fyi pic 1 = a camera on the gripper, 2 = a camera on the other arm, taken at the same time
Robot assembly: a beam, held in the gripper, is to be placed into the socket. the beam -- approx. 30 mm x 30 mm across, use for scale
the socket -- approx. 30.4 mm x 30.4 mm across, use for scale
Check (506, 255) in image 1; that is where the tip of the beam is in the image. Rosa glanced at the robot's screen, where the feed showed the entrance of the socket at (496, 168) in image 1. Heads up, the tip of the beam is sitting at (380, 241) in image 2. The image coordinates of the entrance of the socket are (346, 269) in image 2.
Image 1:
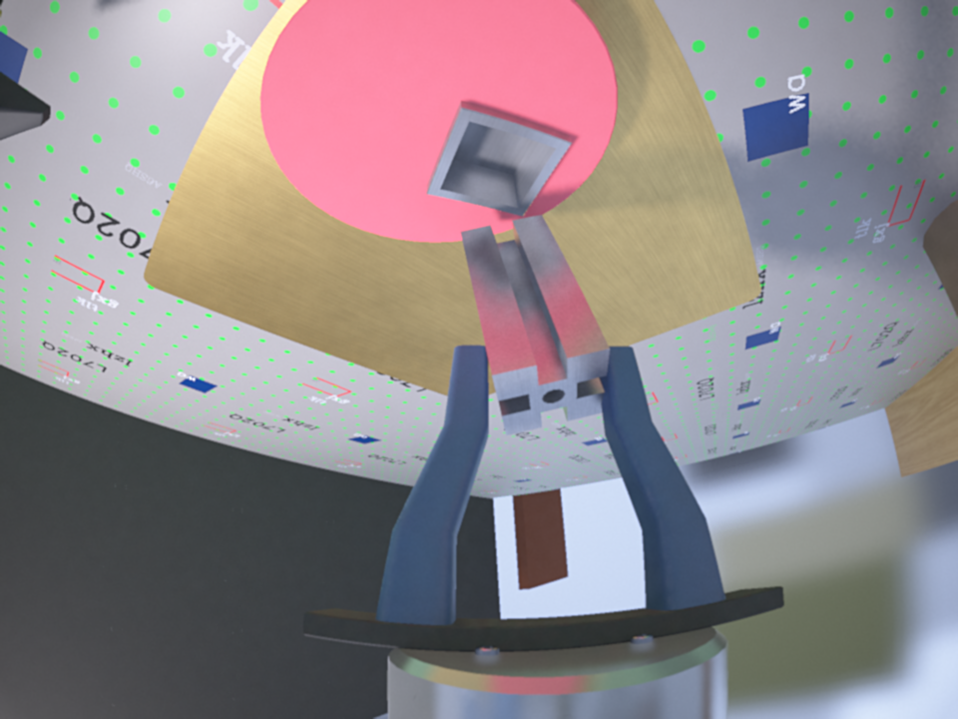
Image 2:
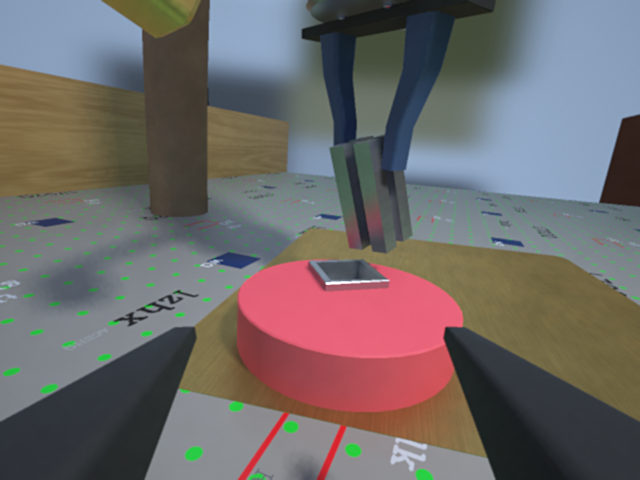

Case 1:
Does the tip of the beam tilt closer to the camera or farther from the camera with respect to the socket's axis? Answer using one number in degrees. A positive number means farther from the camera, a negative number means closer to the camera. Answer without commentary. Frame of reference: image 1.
15
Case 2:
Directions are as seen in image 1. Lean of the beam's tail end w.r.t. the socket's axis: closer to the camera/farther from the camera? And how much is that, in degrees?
15 degrees closer
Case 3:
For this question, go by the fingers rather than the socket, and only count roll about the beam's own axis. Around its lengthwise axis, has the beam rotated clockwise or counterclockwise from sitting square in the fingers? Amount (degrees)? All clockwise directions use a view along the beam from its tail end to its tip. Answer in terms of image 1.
9 degrees counterclockwise
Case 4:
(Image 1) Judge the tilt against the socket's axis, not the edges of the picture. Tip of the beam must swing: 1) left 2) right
2
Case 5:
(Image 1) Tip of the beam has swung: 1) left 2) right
1
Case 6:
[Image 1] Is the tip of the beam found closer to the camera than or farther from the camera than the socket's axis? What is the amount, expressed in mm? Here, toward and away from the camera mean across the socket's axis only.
32.5 mm farther
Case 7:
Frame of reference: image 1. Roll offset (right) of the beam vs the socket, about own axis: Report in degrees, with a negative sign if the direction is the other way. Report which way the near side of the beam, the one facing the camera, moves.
-29
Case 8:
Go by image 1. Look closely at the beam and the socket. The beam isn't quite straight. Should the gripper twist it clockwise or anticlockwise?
clockwise
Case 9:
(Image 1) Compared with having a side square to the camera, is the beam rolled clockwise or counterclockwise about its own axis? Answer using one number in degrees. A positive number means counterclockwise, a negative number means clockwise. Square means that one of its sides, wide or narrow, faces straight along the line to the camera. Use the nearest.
-9
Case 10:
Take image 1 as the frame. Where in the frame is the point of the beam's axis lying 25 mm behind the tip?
(520, 297)
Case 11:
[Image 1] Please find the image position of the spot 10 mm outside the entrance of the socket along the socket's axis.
(498, 186)
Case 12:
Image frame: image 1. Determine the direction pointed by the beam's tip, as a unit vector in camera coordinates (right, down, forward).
[-0.16, -0.76, 0.63]
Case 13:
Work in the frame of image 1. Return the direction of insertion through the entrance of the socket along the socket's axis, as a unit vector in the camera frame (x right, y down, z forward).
[-0.06, -0.91, 0.41]
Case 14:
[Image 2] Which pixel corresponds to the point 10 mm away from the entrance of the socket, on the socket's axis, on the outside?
(348, 254)
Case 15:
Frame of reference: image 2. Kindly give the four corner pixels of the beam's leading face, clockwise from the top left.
(349, 248), (375, 231), (412, 235), (386, 253)
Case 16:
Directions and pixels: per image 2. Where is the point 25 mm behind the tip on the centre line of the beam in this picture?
(374, 205)
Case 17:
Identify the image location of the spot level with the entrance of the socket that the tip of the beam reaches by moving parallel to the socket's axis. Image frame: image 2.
(378, 260)
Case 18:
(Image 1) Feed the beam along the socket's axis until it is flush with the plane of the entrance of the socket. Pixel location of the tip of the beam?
(503, 230)
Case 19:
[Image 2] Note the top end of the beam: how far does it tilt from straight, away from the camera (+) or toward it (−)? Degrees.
-7°
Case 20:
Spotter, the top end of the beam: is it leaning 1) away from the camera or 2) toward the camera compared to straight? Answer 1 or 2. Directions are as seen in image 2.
2
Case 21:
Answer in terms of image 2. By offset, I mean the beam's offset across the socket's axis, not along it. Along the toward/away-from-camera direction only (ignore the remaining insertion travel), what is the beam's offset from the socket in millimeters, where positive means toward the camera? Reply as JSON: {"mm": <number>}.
{"mm": -26.0}
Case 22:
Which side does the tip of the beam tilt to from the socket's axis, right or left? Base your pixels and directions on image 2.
right
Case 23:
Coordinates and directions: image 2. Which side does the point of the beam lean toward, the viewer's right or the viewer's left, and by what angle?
The viewer's right, 15°
